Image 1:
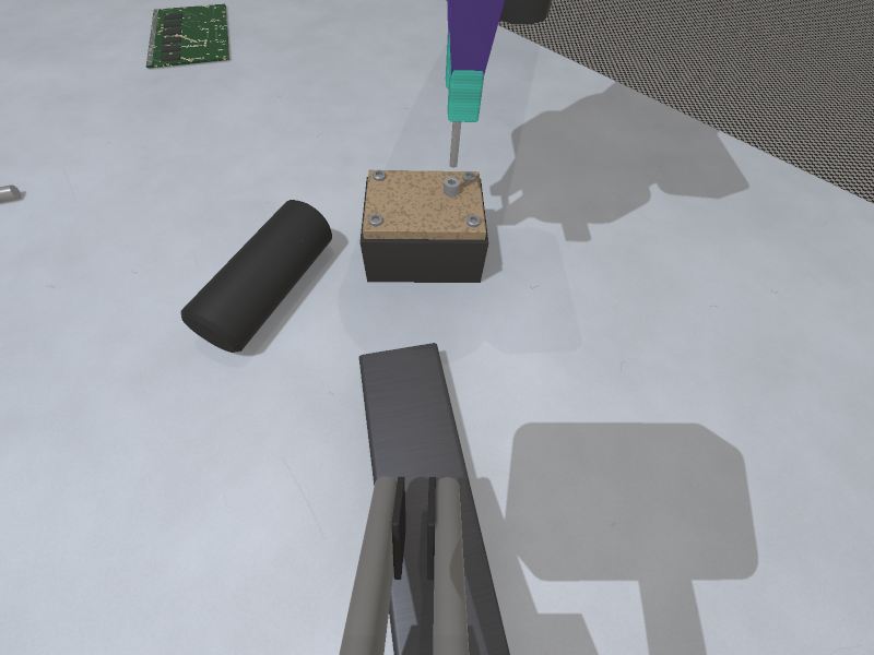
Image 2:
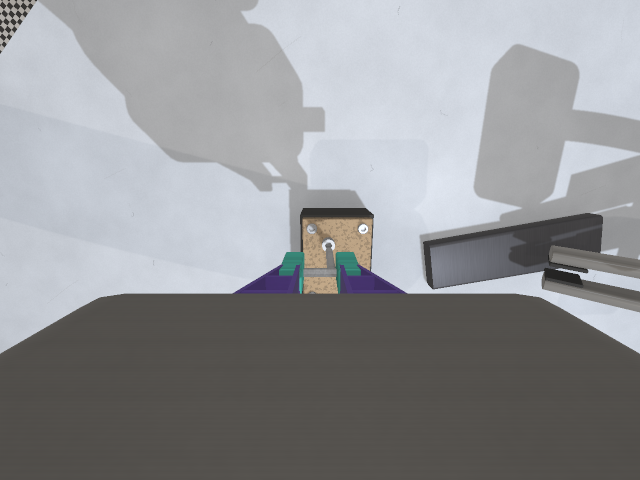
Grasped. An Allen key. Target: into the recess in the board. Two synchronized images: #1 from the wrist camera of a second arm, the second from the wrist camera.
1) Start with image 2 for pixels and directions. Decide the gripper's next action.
It's lined up and straight, so slide it straight in.
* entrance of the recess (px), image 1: (452, 181)
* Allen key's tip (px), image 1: (453, 165)
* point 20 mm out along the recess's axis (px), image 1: (455, 141)
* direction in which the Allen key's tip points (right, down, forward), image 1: [-0.04, 0.52, 0.86]
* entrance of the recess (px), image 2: (328, 245)
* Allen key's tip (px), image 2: (329, 250)
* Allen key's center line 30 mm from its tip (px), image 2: (331, 269)
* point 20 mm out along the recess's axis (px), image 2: (329, 256)
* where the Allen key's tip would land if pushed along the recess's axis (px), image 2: (328, 245)
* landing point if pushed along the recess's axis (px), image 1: (451, 181)
